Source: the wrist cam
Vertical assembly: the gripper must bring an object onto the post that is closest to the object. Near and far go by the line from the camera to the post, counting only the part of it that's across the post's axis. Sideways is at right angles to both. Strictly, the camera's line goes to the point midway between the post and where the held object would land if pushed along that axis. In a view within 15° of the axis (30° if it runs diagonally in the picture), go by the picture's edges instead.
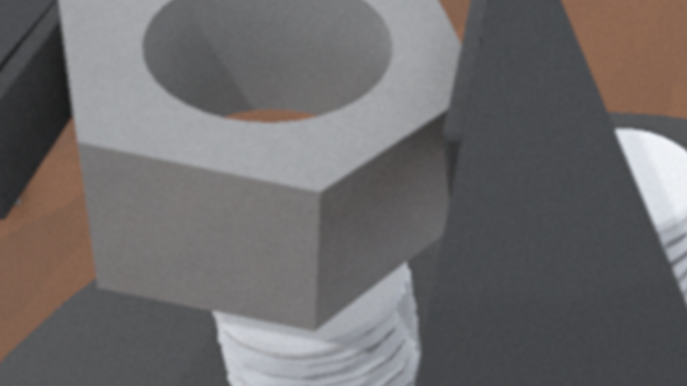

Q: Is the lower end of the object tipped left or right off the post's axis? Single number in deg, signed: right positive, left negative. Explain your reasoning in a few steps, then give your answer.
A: Lower end at [271, 181]
20 mm back along its center line: [271, 45]
If it were straight, that would be at [240, 33]
The difference has a component of 27.8 px right
At about 10.02 px/mm, that's 27.8 / 10.02 = 2.8 mm
Its top leans asin(2.8 / 20) = 8° that way, so its lower end points left
Answer: -8
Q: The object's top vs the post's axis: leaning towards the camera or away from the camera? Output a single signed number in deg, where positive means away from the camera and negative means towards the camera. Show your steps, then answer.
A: Lower end at [271, 181]
20 mm back along its center line: [271, 45]
If it were straight, that would be at [240, 33]
The difference has a component of 13.9 px towards the camera
At about 4.9 px/mm, that's 13.9 / 4.9 = 2.8 mm
Its top leans asin(2.8 / 20) = 8° that way, so its lower end points away from the camera
Answer: -8
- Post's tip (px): [311, 277]
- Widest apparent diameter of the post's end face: 187 px
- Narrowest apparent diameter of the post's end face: 121 px
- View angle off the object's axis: 45°
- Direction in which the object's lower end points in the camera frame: [-0.18, 0.77, 0.61]
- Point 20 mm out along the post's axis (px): [285, 146]
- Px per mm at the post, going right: 8.6
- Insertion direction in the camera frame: [0.00, 0.84, 0.55]
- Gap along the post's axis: 15.2 mm
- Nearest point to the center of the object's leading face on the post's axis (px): [292, 180]
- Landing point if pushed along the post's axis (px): [291, 279]
